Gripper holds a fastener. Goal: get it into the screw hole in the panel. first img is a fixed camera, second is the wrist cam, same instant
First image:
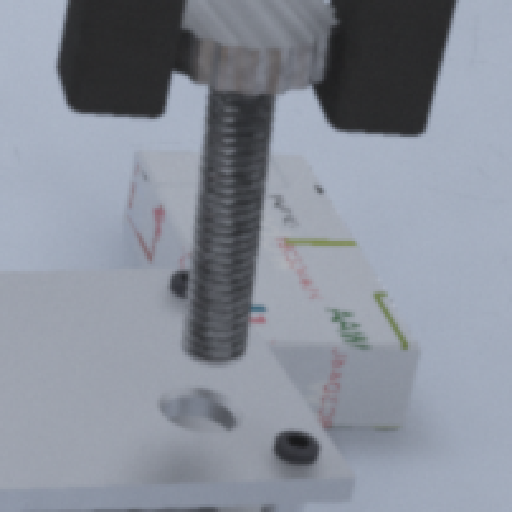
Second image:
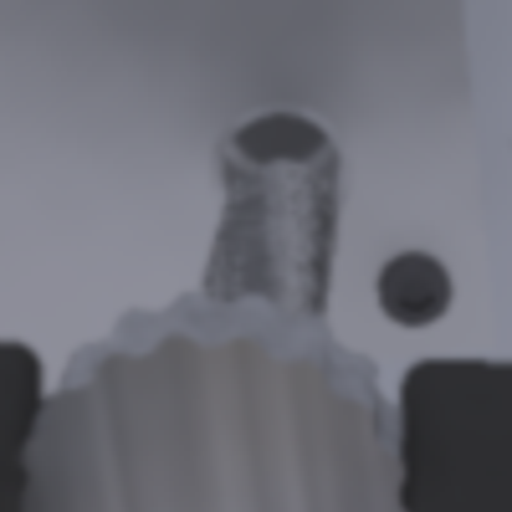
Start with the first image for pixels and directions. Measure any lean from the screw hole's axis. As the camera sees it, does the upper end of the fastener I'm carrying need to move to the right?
Yes
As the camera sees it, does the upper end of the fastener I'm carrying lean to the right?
No
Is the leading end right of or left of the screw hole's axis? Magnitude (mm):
0.0 mm
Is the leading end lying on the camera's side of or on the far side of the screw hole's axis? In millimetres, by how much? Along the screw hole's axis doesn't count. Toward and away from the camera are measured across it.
camera's side, 0.1 mm
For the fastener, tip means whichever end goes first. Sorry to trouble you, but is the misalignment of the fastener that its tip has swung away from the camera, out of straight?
Yes
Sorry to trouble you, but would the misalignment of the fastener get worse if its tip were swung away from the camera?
Yes
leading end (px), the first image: [213, 349]
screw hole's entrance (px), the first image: [200, 410]
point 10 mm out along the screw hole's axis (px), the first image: [215, 340]
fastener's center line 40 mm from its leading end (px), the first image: [246, 55]
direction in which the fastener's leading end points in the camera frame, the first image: [0.01, 0.87, 0.49]
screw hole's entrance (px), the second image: [281, 174]
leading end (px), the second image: [282, 214]
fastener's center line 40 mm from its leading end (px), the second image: [223, 469]
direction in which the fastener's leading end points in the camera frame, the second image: [0.11, -0.34, 0.93]
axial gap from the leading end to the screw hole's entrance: 8.8 mm
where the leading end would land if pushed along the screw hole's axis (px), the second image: [280, 176]
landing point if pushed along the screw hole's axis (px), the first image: [200, 410]
